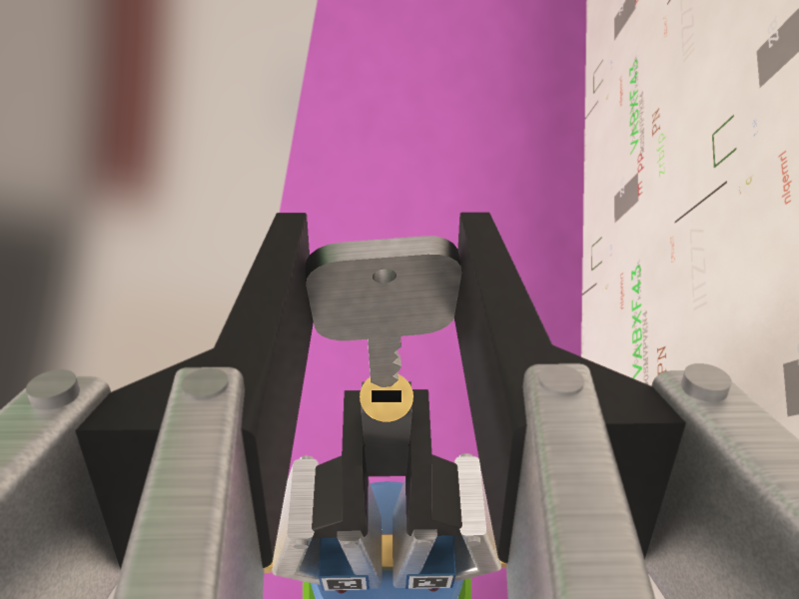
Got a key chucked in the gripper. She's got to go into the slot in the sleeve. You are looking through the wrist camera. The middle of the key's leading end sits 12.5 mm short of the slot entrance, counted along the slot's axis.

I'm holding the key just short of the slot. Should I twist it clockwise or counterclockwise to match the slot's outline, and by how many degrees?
Clockwise, 5 degrees.

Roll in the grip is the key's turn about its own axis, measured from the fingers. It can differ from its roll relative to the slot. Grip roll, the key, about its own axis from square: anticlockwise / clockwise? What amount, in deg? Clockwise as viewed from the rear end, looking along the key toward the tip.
5° anticlockwise

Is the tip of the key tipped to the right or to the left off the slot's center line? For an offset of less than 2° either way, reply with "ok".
ok

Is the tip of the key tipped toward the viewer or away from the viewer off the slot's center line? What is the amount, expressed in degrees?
2° toward

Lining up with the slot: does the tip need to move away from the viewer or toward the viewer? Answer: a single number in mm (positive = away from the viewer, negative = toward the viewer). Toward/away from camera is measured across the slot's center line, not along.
2

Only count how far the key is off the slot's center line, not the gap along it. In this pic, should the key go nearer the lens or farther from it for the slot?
Farther

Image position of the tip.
[385, 381]

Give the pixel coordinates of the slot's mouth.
[386, 396]

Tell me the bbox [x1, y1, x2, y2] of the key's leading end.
[380, 375, 391, 387]

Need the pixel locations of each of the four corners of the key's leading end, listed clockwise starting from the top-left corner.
[380, 376], [389, 375], [391, 386], [381, 387]

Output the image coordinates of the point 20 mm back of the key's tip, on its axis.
[384, 337]

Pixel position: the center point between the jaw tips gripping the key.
[383, 268]

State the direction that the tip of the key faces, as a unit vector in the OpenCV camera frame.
[-0.02, 0.54, 0.84]

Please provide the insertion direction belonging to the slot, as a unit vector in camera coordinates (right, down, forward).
[-0.02, 0.51, 0.86]

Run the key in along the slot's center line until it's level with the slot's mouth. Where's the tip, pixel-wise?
[386, 402]

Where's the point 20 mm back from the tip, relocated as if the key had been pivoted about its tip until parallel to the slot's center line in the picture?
[385, 340]
